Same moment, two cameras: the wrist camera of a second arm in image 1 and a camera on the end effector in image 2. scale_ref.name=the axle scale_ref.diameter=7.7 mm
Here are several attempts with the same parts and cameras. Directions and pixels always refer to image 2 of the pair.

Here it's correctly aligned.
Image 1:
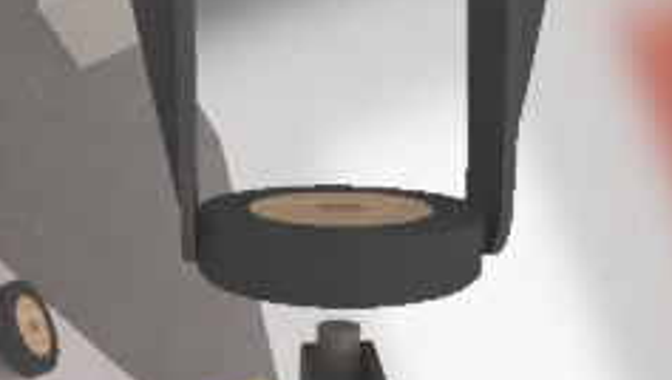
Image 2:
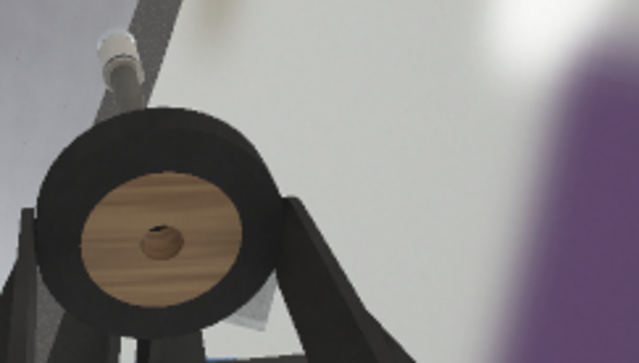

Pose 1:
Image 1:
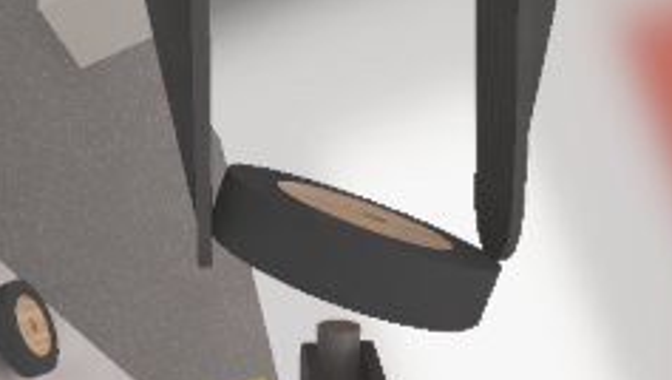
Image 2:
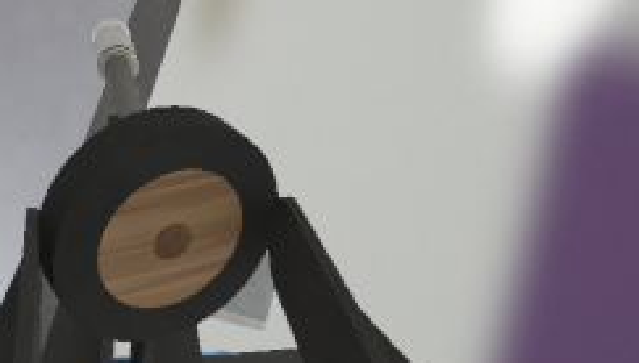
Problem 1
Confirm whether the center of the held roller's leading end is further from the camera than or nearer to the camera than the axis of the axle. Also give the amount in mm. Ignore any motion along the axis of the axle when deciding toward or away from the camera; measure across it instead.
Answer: further, 3 mm
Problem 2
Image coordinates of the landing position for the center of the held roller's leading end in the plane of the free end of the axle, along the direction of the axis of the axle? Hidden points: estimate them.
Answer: [143, 190]

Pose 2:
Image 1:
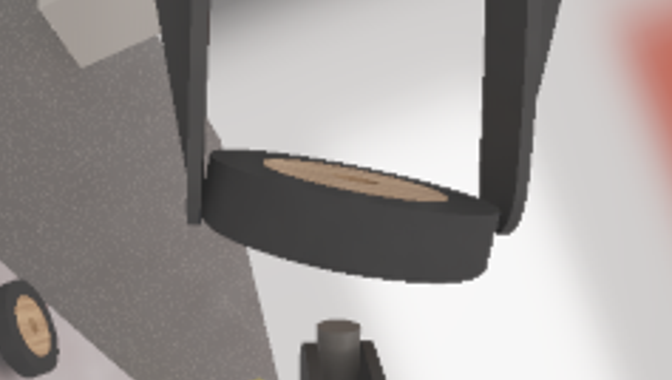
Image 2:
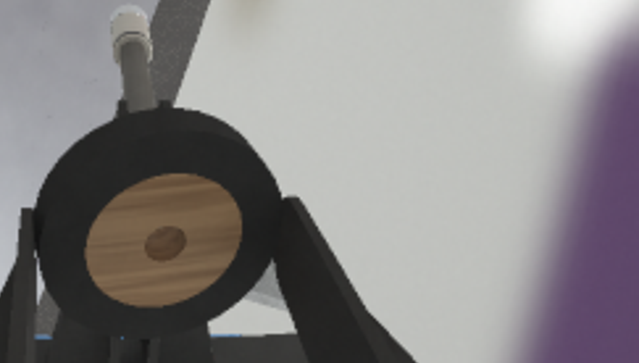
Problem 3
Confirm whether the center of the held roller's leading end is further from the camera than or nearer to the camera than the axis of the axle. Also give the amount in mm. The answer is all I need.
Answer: further, 3 mm
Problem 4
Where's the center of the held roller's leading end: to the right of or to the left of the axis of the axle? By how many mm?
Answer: 0 mm
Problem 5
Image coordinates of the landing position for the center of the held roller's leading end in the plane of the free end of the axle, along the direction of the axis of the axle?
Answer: [147, 175]
